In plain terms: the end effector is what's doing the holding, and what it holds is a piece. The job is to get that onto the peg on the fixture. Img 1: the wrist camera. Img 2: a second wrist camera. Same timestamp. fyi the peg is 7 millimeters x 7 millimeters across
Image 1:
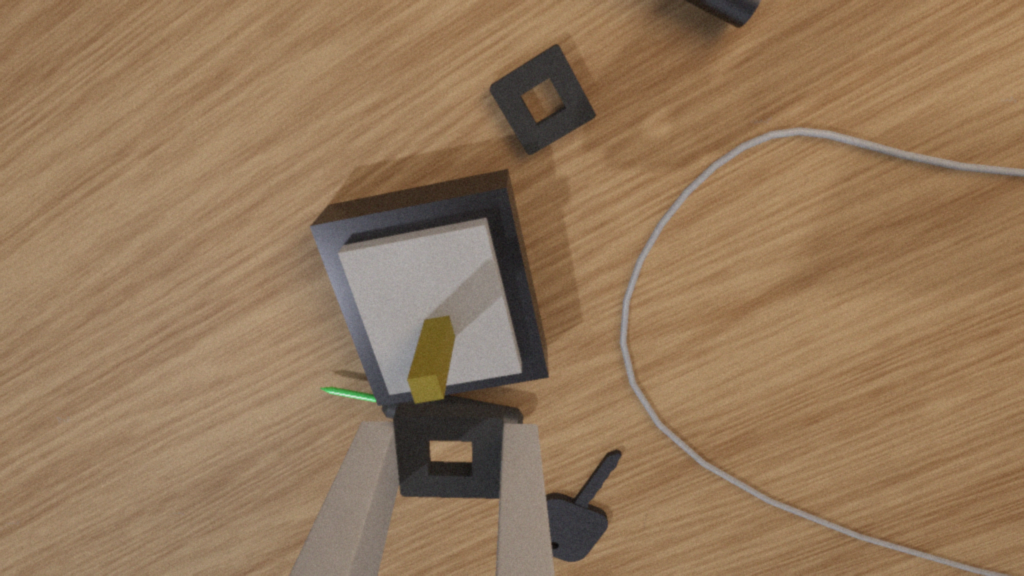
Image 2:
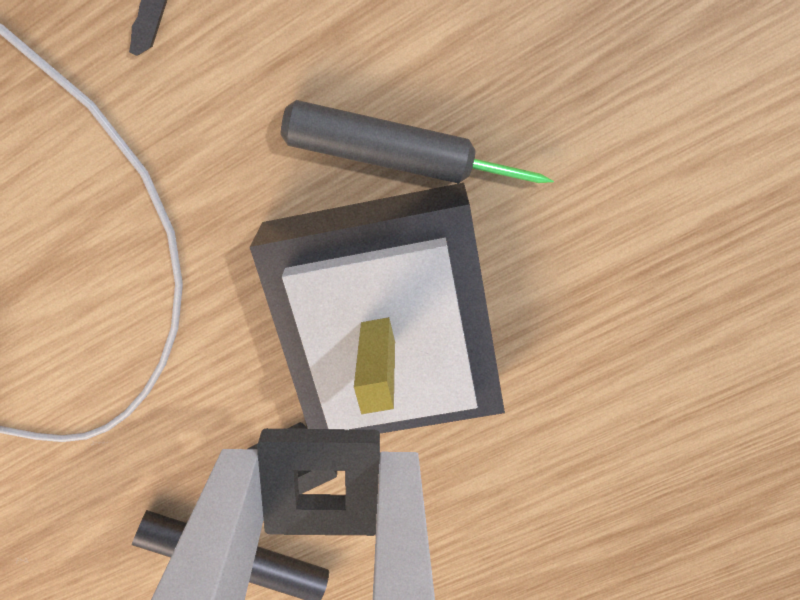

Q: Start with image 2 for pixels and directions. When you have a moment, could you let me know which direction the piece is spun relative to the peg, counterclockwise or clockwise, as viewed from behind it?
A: Clockwise

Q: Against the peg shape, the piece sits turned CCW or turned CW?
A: CW

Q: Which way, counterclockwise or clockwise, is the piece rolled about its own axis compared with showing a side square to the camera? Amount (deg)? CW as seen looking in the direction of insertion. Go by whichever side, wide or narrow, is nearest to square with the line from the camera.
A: Counterclockwise, 8.4 degrees

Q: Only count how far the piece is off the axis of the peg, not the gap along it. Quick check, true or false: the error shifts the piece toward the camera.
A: False

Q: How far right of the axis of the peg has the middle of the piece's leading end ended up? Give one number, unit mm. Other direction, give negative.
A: -8.3

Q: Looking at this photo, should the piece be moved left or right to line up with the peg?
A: It should be moved right.

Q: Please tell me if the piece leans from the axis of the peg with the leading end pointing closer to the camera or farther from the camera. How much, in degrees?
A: Farther, 0.6 degrees
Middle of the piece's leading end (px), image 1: x=451, y=444
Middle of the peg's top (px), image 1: x=425, y=389
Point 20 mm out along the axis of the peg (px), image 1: x=411, y=446
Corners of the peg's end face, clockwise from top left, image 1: x=406, y=379, x=435, y=374, x=443, y=398, x=415, y=403
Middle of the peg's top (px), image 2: x=373, y=398
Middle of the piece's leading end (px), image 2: x=322, y=475
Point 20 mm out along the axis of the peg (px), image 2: x=369, y=461
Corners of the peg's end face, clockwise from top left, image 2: x=353, y=387, x=386, y=381, x=393, y=409, x=361, y=414
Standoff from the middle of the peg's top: 21.6 mm
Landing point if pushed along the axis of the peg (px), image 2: x=333, y=405
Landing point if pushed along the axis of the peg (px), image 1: x=461, y=382
